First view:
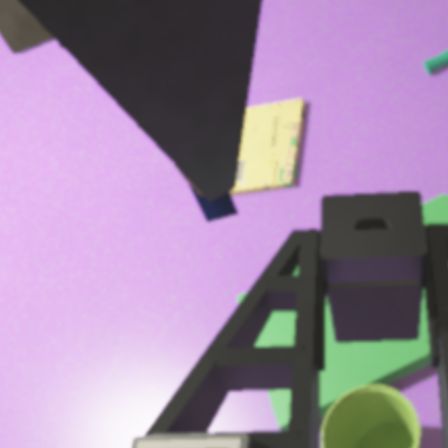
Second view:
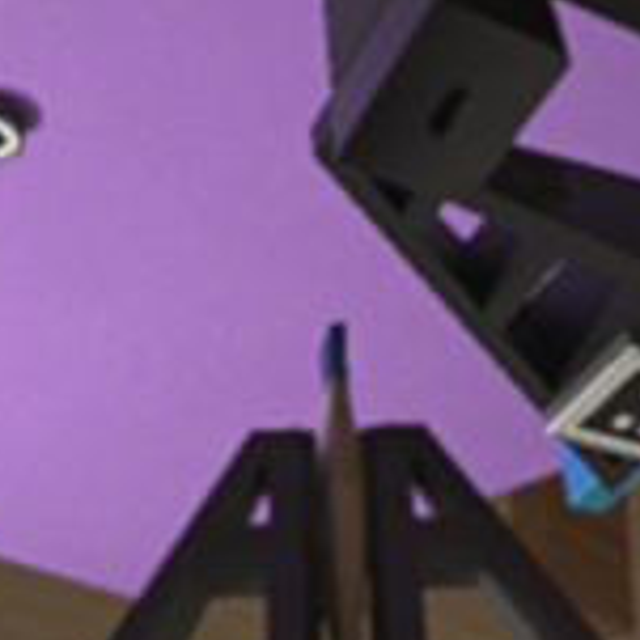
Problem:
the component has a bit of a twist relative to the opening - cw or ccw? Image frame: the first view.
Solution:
ccw
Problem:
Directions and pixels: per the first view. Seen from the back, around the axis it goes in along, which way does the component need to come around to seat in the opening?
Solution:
Clockwise
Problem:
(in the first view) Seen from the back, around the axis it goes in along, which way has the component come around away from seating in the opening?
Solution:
Counterclockwise
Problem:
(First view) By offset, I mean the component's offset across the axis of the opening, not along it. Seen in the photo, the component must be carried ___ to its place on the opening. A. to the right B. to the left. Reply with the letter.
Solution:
A
